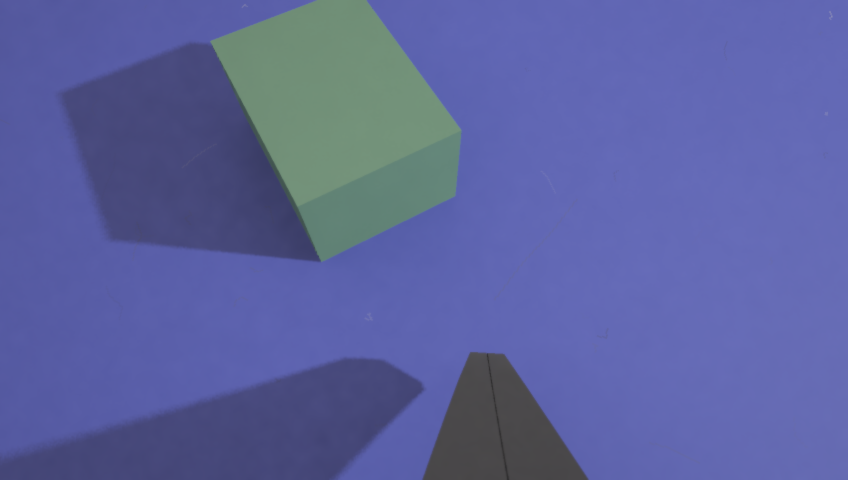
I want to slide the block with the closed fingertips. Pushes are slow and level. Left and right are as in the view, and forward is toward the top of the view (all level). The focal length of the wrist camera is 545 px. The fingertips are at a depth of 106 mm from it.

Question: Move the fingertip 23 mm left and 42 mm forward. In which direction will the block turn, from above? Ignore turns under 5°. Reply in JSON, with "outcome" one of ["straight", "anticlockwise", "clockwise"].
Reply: {"outcome": "straight"}

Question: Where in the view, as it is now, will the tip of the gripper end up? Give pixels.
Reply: (374, 182)

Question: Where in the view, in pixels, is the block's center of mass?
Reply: (338, 122)
